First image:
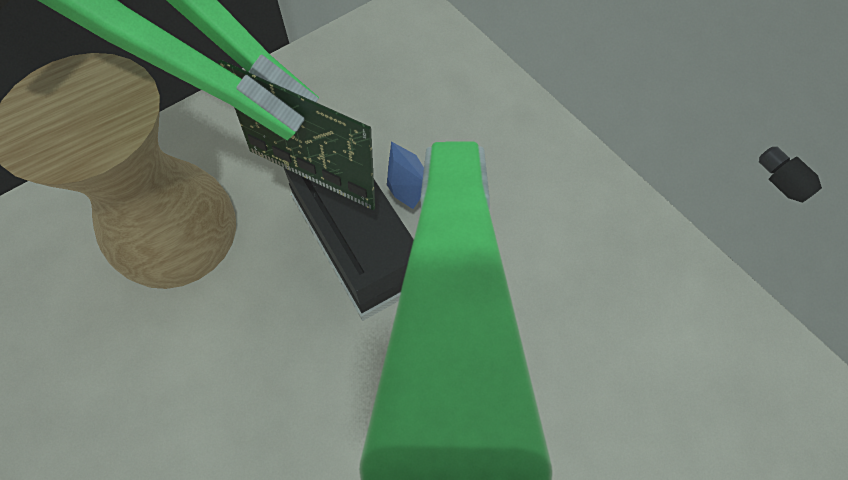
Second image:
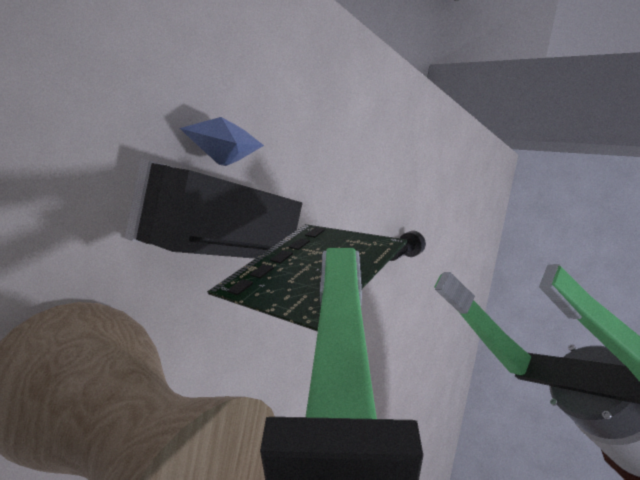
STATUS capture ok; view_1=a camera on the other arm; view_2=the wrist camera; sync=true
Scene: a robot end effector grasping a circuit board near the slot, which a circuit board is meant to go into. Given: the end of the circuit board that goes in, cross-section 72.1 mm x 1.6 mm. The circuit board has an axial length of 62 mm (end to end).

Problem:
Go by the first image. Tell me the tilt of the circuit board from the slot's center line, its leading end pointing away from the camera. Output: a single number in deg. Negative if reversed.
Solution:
-0.8
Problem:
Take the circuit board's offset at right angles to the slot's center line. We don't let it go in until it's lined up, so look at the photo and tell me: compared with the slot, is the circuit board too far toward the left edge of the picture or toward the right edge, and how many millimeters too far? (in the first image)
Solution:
Toward the left edge, 3 mm
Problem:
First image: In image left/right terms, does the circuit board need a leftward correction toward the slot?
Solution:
No
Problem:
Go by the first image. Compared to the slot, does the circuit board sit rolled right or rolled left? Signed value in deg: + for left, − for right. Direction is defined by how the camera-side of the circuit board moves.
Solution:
-31.8
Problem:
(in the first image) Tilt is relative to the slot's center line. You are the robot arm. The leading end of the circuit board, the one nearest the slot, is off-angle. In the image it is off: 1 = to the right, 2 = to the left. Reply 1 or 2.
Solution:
2
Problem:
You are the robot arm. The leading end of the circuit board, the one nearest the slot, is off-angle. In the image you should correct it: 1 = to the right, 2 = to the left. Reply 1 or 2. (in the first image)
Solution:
1
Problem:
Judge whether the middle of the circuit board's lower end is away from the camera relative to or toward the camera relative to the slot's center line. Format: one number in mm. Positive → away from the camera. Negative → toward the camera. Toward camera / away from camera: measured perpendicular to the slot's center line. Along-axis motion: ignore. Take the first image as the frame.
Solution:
10
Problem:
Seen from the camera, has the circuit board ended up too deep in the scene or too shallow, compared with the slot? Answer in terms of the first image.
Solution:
Too deep
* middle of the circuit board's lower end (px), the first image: (311, 179)
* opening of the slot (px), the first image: (329, 218)
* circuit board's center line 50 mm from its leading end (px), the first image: (296, 112)
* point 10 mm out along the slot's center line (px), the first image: (326, 209)
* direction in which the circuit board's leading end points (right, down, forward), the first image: [-0.05, 0.48, 0.88]
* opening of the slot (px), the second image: (243, 245)
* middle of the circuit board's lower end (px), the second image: (262, 254)
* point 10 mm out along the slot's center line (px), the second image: (256, 248)
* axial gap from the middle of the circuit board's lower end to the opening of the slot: 25 mm
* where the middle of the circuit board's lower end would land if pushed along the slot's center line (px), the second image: (229, 244)
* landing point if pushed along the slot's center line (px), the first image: (319, 204)
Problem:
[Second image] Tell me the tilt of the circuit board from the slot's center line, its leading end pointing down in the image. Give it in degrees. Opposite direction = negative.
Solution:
3.1
